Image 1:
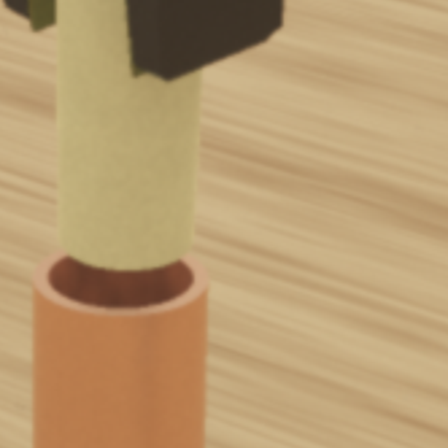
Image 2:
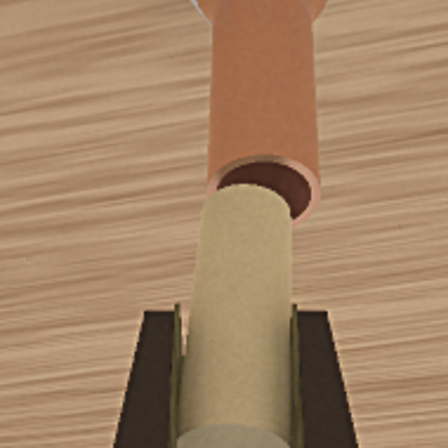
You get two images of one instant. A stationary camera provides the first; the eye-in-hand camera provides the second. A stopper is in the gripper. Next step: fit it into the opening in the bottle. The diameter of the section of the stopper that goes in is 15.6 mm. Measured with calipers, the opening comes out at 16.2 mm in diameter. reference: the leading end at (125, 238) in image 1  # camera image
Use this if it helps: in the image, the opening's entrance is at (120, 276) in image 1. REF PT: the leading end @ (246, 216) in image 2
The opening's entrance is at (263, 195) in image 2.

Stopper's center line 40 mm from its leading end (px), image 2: (234, 425)
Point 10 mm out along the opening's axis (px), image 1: (121, 192)

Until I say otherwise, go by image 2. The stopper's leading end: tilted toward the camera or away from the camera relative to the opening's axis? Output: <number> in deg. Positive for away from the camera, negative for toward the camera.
1
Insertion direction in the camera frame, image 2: [0.01, -0.83, 0.56]
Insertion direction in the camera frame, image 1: [-0.01, 0.95, 0.32]

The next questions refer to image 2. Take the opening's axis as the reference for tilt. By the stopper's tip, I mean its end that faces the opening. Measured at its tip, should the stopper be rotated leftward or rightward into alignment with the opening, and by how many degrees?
Leftward, 2°
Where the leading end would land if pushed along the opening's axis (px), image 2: (246, 188)

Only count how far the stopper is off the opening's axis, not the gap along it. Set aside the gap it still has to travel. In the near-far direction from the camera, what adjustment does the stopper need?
Move it farther from the camera.
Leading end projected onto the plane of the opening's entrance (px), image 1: (125, 290)
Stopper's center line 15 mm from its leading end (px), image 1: (128, 111)
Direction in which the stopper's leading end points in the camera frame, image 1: [-0.02, 0.93, 0.36]
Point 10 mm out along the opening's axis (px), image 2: (263, 241)

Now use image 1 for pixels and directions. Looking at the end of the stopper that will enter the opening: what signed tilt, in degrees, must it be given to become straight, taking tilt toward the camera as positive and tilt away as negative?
2°

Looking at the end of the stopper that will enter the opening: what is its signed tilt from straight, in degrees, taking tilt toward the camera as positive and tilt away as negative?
-2°
